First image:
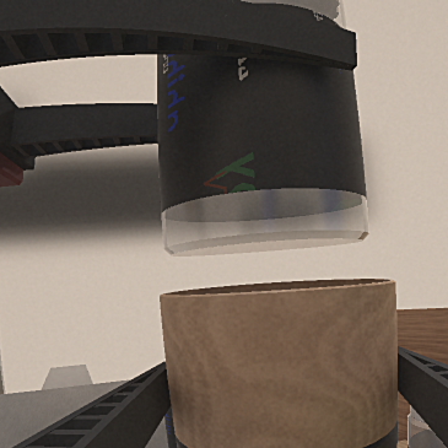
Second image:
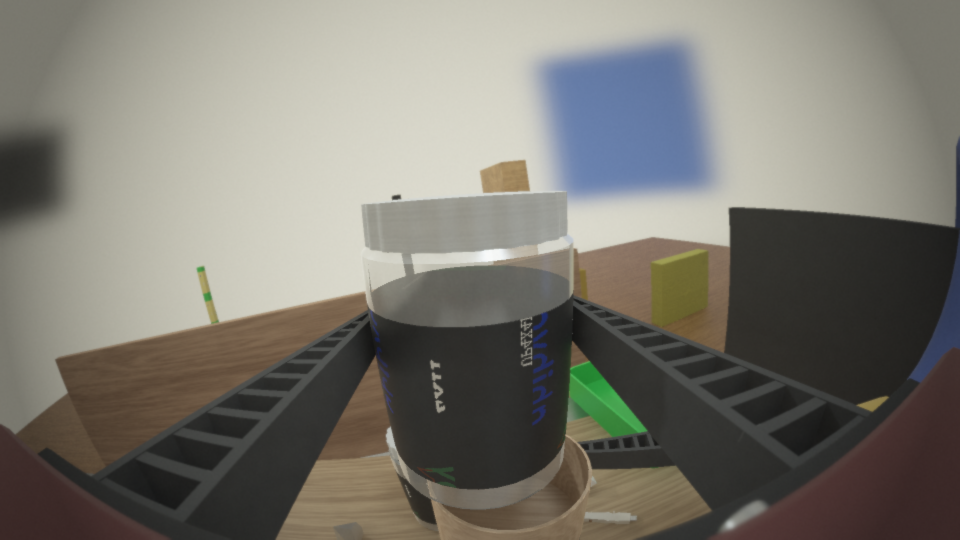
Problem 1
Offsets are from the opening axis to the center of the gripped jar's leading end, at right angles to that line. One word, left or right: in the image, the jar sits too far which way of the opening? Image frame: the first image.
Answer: left

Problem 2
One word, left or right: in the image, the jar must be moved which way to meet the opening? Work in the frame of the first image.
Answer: right

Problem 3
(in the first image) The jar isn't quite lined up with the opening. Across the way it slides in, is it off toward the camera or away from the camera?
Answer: away

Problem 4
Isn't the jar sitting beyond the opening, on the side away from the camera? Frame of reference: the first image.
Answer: Yes
